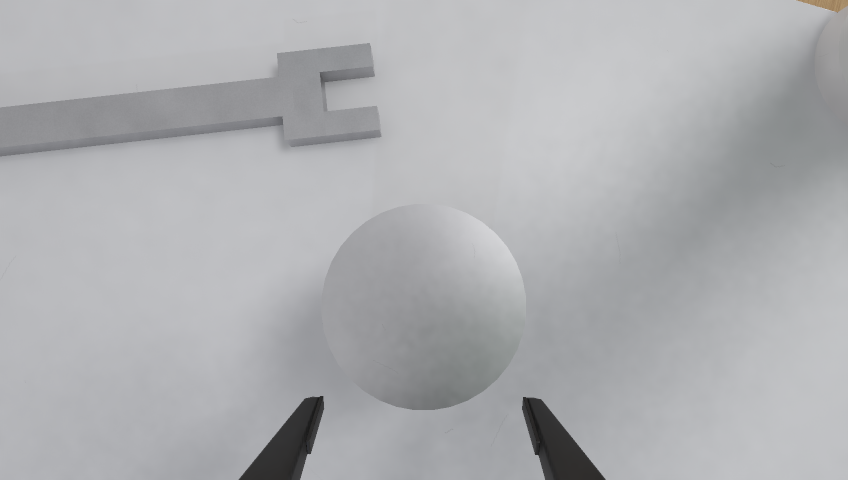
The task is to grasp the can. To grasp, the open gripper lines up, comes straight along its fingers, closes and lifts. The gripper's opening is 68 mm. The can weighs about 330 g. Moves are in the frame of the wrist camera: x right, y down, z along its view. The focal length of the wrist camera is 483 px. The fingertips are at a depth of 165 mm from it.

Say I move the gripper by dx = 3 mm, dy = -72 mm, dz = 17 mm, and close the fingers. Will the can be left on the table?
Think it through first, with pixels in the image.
Open fingertips: (340, 195) and (520, 196)
Their height above the table: 98 mm
Way in: clear.
The fingers overlap it by 27 mm from their tips.
They meet a corner or a slope.
That's too steep for friction to hold.
Answer: Yes

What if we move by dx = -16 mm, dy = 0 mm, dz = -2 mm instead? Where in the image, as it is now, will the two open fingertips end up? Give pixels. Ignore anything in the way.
(275, 404) and (477, 404)

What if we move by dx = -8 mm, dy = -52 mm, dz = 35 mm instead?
(323, 247) and (487, 247)

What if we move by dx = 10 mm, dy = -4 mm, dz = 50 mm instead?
(369, 356) and (521, 357)

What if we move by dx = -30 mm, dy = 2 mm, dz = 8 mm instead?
(244, 400) and (433, 401)
